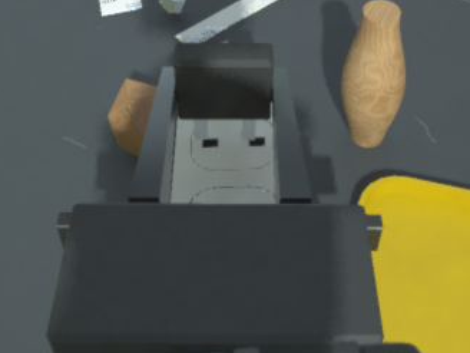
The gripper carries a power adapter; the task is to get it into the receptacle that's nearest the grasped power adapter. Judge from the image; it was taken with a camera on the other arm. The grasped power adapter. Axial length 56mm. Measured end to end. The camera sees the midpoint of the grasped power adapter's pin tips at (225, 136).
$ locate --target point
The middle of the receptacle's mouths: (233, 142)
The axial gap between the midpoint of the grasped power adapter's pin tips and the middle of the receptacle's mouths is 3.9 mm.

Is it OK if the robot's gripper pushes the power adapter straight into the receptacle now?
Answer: No. Swing the power adapter's top 2 degrees to the left, pivoting on its tip. Move the power adapter 4 mm to the right. Then guide it straight in.
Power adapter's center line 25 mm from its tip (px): (224, 101)
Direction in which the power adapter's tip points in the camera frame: [-0.01, 0.75, 0.66]
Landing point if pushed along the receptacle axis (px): (225, 142)
